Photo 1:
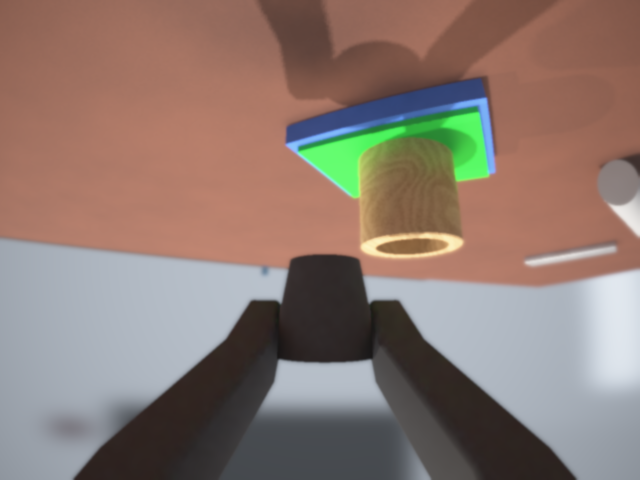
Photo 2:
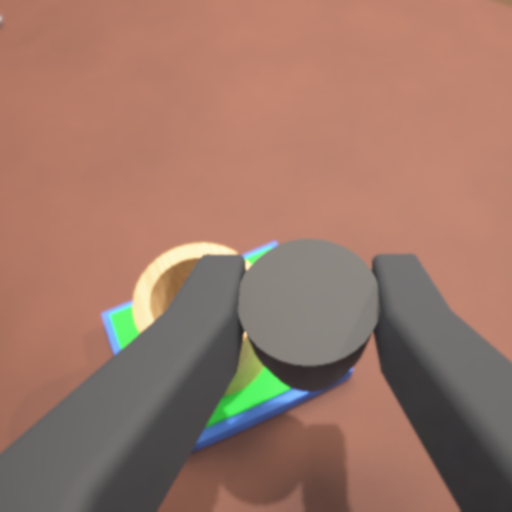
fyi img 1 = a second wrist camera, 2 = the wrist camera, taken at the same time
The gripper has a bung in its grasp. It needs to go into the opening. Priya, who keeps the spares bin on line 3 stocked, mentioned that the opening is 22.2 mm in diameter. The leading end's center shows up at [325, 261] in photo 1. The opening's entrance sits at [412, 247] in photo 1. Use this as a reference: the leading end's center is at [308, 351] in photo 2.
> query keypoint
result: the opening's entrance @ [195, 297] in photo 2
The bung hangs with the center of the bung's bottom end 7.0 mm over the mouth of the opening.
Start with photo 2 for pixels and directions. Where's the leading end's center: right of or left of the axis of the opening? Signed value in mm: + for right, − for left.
20
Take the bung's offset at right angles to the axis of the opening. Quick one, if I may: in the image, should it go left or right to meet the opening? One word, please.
left
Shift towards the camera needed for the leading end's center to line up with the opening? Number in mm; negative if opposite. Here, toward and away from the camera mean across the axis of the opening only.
-22
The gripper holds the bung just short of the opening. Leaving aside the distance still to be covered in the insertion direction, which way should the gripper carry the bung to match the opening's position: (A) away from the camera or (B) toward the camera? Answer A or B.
A
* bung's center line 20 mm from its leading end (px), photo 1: [325, 344]
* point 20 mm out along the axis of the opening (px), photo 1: [415, 315]
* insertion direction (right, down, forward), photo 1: [0.00, -0.98, 0.22]
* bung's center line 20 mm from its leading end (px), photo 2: [308, 307]
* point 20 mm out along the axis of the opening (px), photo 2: [176, 250]
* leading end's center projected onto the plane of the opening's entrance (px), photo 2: [308, 363]
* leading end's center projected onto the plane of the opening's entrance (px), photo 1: [325, 233]
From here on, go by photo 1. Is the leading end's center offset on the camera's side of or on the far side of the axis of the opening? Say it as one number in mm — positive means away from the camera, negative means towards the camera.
-19
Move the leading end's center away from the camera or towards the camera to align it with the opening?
away
